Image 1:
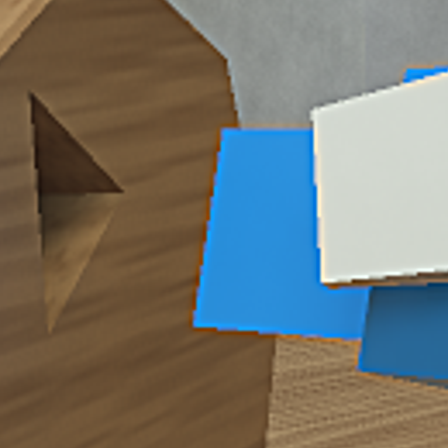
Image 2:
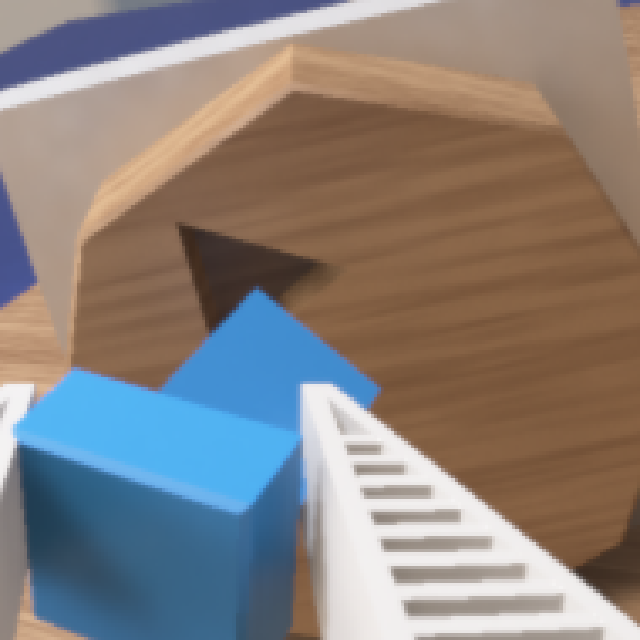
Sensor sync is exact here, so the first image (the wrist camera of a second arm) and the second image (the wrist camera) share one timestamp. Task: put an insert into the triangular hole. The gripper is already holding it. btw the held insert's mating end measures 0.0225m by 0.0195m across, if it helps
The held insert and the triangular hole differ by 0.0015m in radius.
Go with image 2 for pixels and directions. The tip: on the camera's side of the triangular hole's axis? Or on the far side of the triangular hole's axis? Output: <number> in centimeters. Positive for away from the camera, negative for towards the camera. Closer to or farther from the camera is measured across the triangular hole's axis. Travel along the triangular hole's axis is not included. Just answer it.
0.3
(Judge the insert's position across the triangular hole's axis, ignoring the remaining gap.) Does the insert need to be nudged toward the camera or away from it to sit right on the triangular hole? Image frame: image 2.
Toward it
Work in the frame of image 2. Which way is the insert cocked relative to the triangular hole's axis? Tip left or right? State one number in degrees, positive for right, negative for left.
22.6
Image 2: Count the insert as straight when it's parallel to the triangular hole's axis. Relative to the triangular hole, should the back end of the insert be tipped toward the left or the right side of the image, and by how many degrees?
Toward the right side, 22.6 degrees
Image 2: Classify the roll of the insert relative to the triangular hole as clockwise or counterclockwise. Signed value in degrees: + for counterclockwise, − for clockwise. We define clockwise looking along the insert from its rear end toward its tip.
-16.8
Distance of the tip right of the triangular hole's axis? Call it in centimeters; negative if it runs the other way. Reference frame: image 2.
0.8
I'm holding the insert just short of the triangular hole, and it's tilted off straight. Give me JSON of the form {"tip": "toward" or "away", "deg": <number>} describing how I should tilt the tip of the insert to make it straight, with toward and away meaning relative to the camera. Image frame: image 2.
{"tip": "away", "deg": 7.1}
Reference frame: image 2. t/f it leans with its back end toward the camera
false
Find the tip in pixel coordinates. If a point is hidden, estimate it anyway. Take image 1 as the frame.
[239, 238]
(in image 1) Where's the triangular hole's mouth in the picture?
[68, 206]
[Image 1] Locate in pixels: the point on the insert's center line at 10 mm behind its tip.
[301, 240]
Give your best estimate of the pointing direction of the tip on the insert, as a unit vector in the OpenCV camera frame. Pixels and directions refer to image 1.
[-0.65, -0.20, 0.73]
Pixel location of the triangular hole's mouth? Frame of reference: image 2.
[248, 291]
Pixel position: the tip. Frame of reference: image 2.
[299, 362]
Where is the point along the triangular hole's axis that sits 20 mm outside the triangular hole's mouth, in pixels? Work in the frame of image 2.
[242, 346]
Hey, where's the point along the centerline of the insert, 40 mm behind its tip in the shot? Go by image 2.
[167, 523]
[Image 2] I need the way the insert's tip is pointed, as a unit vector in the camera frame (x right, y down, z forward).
[0.48, -0.47, 0.74]
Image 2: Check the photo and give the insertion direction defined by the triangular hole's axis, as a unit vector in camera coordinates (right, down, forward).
[0.10, -0.43, 0.90]
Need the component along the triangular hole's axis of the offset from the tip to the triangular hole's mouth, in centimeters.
1.9 cm
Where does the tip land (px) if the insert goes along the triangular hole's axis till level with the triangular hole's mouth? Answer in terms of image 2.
[300, 309]
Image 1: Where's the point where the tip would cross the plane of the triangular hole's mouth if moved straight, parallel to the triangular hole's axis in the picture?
[97, 241]
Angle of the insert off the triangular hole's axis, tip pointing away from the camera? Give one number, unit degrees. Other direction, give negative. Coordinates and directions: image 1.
23.5
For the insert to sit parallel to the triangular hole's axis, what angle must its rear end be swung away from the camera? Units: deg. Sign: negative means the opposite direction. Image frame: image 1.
23.5
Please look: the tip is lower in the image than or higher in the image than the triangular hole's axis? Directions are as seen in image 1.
Lower
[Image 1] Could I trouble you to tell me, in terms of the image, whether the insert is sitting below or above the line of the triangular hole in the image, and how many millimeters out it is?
Below, 4 mm
